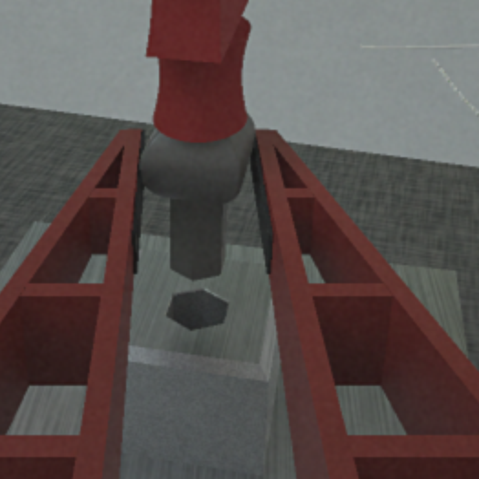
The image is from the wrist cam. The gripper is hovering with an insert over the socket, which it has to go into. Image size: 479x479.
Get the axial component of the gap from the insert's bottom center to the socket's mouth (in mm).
10 mm
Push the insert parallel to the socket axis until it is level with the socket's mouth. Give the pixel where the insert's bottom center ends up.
(197, 309)
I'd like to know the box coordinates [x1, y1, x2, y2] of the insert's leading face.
[171, 249, 223, 280]
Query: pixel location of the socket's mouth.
(197, 308)
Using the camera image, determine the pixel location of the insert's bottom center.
(197, 264)
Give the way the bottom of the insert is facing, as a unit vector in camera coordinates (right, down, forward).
[0.00, 0.91, 0.42]
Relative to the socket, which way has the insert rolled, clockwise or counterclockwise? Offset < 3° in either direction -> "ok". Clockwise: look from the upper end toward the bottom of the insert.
ok
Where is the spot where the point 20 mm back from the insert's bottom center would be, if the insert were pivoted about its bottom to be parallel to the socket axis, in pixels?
(199, 163)
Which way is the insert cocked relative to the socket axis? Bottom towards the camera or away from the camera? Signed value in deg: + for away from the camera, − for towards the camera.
0
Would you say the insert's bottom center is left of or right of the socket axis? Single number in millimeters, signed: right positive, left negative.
0
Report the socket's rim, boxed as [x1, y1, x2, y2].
[166, 289, 228, 328]
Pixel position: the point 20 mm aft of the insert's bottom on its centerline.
(199, 163)
